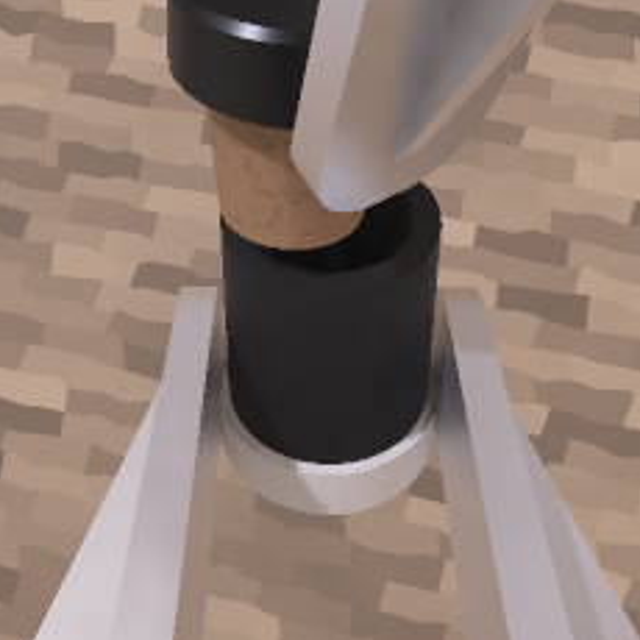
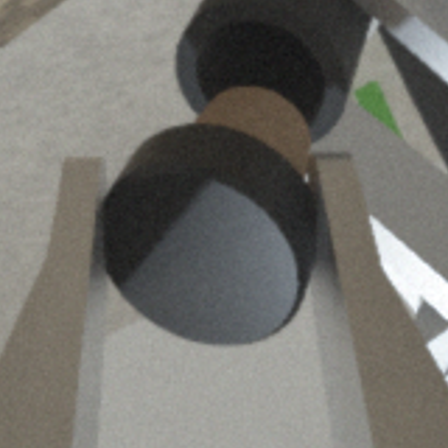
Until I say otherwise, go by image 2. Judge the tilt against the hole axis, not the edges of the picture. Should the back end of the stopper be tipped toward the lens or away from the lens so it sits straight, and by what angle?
Away from the lens, 3°

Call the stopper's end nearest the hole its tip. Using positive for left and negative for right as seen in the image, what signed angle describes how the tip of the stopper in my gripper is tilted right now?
-2°

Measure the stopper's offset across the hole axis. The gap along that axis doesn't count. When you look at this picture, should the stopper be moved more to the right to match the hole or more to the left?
left

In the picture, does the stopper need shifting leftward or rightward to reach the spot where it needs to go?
It needs shifting leftward.

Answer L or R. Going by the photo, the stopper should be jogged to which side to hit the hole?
L

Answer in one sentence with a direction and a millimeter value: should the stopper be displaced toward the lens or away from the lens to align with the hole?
It should be displaced 5.9 mm toward the lens.

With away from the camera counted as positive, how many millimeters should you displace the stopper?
-5.9 mm
